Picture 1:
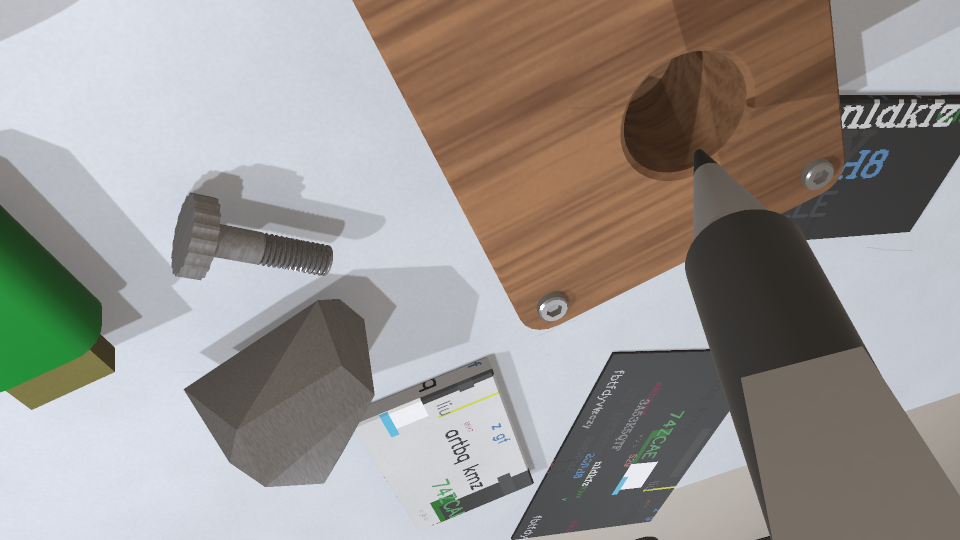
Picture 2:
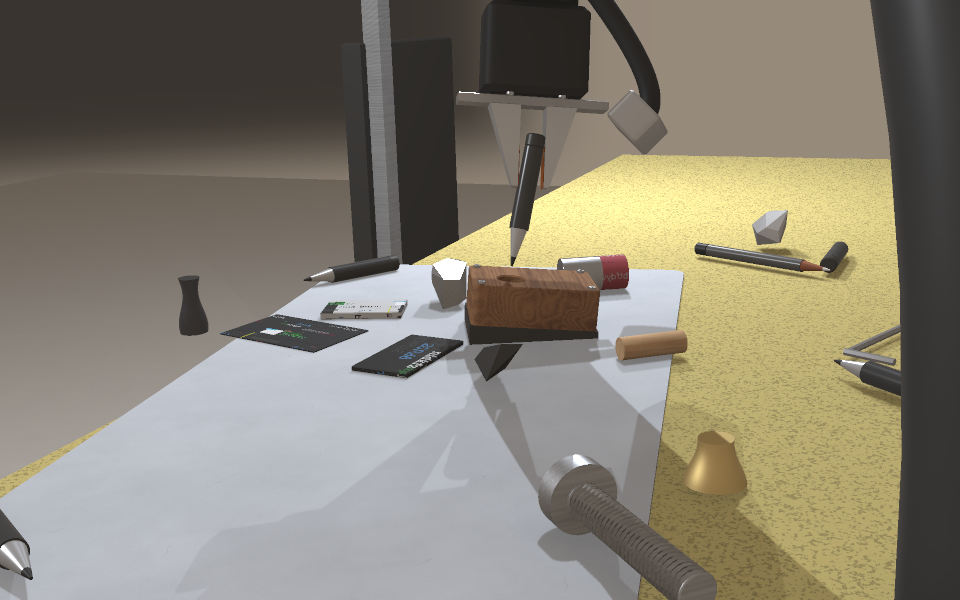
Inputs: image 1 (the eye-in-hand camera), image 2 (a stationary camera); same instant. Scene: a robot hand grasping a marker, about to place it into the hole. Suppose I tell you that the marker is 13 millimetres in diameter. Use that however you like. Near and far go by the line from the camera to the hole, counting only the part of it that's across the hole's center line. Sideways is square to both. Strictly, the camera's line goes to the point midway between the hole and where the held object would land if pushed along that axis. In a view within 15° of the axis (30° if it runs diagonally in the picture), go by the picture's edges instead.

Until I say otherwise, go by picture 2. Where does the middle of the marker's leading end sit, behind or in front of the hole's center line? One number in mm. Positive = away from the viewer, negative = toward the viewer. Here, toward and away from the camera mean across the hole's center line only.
2
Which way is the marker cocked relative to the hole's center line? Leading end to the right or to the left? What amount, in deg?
6° left
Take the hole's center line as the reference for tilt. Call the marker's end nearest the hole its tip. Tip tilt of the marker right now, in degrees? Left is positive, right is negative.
+6°
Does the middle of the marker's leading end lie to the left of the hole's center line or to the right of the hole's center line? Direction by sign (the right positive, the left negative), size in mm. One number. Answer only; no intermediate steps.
-1
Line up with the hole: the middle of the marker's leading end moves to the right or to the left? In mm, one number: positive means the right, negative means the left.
1
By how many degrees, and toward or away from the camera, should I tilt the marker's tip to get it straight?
15 degrees, away from the camera.
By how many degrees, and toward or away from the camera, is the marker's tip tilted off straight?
15 degrees, toward the camera.
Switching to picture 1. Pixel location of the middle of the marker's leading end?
[699, 153]
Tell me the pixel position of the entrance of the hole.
[688, 117]
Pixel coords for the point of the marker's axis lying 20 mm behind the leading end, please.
[734, 235]
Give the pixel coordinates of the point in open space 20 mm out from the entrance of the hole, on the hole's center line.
[764, 190]
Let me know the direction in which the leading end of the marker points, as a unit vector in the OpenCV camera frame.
[0.01, -0.59, 0.81]
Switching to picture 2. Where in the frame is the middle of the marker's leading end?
[511, 266]
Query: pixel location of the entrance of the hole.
[511, 278]
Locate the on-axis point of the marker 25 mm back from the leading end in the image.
[518, 228]
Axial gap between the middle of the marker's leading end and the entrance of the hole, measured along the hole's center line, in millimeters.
8 mm
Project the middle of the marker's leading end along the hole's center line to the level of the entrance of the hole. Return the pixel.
[510, 277]
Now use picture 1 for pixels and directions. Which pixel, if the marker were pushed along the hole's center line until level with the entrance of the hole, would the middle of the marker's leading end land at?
[673, 127]
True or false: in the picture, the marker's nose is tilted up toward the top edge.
True
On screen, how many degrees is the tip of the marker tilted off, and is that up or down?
10°, up
